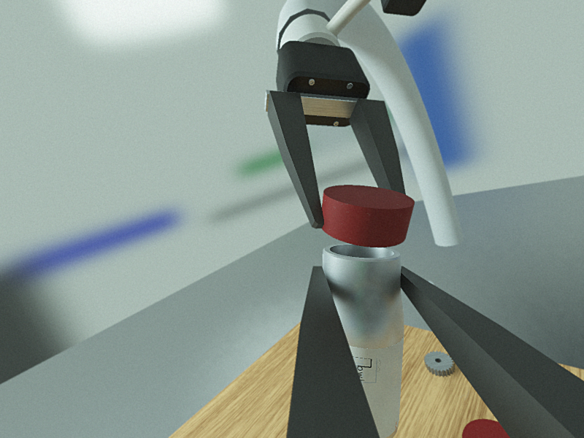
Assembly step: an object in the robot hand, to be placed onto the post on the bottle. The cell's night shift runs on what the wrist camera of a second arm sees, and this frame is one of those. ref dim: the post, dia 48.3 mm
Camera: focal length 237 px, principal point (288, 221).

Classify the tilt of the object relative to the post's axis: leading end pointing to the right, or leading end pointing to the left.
Left
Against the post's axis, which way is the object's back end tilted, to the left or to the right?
Right
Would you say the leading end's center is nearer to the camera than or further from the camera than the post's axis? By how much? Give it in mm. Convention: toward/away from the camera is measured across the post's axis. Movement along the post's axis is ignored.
Hard to tell from this view: probably between 8.0 mm nearer and 5.0 mm further. A closer look or another angle would help.
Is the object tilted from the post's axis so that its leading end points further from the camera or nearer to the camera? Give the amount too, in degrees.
15° further
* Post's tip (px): (360, 250)
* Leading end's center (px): (361, 228)
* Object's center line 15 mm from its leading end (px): (364, 206)
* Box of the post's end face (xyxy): [324, 243, 399, 259]
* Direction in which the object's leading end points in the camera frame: [-0.05, 0.93, 0.37]
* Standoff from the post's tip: 14.4 mm
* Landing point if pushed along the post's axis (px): (360, 250)
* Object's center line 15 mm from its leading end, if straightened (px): (361, 204)
